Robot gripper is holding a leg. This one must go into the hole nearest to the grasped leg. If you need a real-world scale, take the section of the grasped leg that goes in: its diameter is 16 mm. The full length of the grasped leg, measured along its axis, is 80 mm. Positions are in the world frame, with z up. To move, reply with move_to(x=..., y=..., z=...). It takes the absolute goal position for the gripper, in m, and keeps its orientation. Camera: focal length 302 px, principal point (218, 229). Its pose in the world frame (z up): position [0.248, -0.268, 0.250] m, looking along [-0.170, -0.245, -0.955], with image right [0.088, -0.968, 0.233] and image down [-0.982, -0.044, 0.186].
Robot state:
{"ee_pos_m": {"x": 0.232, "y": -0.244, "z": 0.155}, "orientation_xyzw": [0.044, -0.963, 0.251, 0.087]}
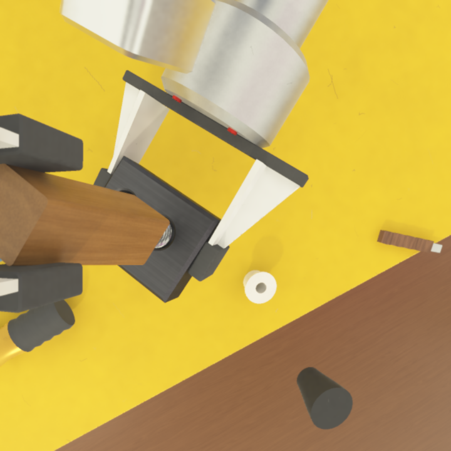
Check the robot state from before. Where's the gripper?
{"x": 0.232, "y": -0.244, "z": 0.155}
